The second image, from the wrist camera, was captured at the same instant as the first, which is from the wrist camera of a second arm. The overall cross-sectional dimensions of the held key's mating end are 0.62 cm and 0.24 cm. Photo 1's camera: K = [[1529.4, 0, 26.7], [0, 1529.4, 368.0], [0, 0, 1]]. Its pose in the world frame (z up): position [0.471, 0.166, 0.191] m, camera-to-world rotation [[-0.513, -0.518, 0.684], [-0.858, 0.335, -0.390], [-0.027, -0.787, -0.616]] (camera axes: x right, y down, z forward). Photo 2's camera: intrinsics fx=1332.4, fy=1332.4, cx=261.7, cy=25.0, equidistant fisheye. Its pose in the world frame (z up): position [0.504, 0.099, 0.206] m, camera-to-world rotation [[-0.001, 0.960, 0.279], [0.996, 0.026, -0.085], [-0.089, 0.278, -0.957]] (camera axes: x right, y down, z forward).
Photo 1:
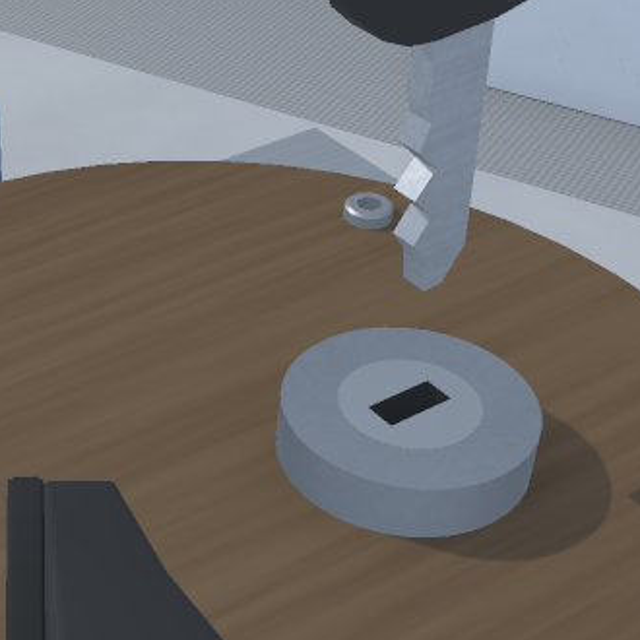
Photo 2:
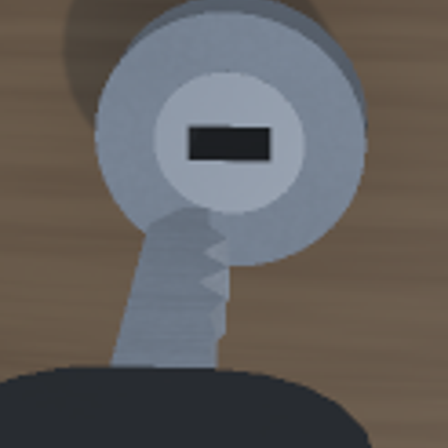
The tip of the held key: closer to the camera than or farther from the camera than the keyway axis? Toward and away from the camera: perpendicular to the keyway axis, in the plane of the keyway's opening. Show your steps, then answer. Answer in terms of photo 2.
Photo 2: leading end at (196, 222), keyway at (229, 143)
Photo 1: leading end at (422, 280), keyway at (409, 403)
Let g be the gap along the axis, d the offset away from photo 2's camera, and s the offset to the right in photo 2
s ≈ -0.6 mm
In photo 2 it looks 6.3 mm out along the axis: 0.38 g + 0.93 d + 0.01 s = 6.3
In photo 1 it looks 10.2 mm out along the axis: 0.78 g + 0.53 d - 0.32 s = 10.2
Solving: g = 11.4 mm, d = 2.1 mm
Answer: Farther
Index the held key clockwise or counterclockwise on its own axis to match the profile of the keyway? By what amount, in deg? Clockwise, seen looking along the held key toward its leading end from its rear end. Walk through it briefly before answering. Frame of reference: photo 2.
Across its leading end, its midline runs from (183, 222) to (208, 223)
Matched to the keyway, that would run from (183, 222) to (208, 223)
So it's rolled about 0°
Answer: 0°
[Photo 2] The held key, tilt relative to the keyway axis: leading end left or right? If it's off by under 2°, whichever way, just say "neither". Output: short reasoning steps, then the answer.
Leading end at (196, 222)
20 mm back along its center line: (169, 361)
If it were straight, that would be at (151, 360)
The difference has a component of 17.2 px right
At about 16.72 px/mm, that's 17.2 / 16.72 = 1.0 mm
Its rear end leans asin(1.0 / 20) = 3° that way, so its leading end points left
Answer: Left
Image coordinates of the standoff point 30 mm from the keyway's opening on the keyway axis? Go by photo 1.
(461, 90)
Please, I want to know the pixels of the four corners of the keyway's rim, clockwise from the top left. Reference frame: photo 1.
(367, 407), (427, 380), (451, 398), (391, 426)
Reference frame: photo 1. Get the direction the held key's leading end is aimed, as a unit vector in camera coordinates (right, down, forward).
[0.07, 0.77, 0.64]
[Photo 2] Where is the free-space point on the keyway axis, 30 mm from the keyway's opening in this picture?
(173, 323)
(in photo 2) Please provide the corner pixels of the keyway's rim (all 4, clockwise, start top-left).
(186, 124), (271, 127), (271, 162), (187, 159)
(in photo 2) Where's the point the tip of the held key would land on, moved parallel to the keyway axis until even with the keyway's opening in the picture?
(214, 164)
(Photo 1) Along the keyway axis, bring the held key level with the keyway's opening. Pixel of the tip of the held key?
(404, 387)
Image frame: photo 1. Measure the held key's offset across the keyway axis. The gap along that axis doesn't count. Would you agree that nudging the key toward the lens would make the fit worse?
No
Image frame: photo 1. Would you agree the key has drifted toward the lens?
No
